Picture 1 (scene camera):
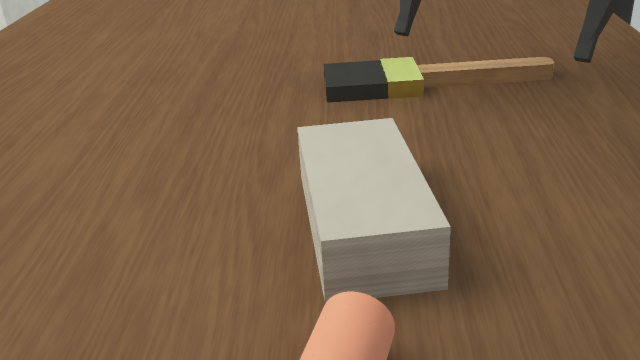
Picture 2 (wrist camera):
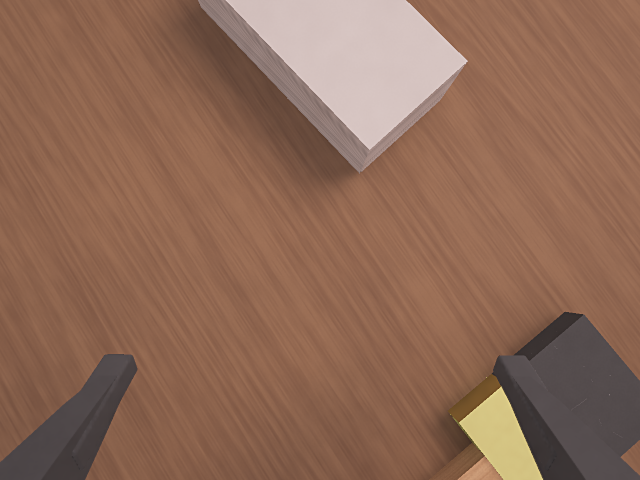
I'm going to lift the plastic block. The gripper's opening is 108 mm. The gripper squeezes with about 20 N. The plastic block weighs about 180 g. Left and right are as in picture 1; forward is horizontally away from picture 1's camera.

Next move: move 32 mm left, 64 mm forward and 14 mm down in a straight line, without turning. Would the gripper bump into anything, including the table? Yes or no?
No
